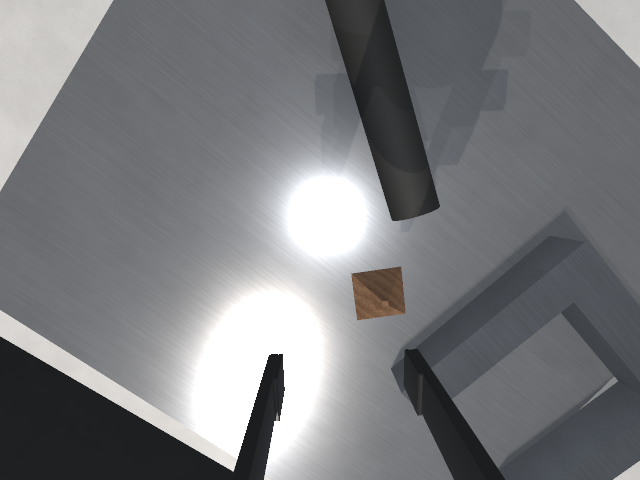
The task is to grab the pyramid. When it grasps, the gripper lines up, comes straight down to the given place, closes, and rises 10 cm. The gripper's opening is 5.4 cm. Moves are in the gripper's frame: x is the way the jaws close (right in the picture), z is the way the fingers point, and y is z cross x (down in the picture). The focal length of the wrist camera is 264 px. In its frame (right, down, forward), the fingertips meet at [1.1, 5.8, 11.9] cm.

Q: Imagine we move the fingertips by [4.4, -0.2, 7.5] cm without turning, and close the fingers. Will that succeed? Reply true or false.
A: false

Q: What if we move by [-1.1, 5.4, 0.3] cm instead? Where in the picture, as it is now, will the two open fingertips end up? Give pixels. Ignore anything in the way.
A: [268, 468] and [377, 464]

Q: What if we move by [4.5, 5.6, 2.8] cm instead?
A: [370, 424] and [460, 420]

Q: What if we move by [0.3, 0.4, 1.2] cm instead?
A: [293, 363] and [401, 359]

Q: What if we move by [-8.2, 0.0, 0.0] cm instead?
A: [101, 378] and [222, 373]
